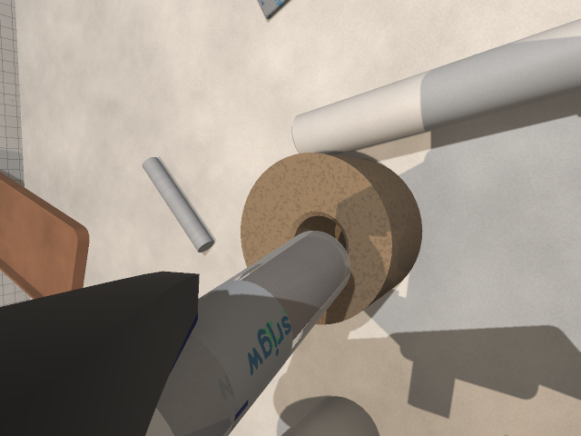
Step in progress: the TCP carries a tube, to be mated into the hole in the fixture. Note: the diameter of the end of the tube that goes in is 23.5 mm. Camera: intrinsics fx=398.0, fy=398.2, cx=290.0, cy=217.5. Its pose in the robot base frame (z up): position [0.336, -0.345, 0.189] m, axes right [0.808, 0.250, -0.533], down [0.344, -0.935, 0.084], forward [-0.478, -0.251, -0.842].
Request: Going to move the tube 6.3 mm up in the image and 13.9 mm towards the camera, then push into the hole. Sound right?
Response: No. That move goes the wrong way. Swing the tube's back end 10° up in the image and 5° away from the camera, pivoting on its tip. Shift the tube 6.3 mm up in the image and 13.9 mm away from the camera. Then push it straight in.
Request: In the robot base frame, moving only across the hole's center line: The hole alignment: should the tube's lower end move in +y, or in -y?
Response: -y
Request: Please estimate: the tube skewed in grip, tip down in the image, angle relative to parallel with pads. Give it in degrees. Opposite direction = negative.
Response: -7
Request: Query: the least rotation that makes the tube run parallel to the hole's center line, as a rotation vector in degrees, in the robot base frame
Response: [-5, -10, 0]
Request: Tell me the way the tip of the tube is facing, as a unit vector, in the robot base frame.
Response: [-0.17, 0.08, -0.98]
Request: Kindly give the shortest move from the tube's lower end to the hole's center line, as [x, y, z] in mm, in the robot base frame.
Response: [-14.8, -3.8, 0.0]
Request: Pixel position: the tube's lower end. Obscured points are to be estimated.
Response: (317, 263)
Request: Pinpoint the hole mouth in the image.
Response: (316, 245)
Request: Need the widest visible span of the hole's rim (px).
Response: 60 px
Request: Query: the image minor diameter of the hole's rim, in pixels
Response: 51 px
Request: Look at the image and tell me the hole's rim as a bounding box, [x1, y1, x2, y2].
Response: [291, 216, 343, 275]
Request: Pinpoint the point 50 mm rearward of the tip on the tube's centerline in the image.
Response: (240, 333)
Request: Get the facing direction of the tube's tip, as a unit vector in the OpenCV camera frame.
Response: [0.41, -0.22, 0.89]
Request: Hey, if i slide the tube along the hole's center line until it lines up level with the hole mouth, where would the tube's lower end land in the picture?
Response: (350, 251)
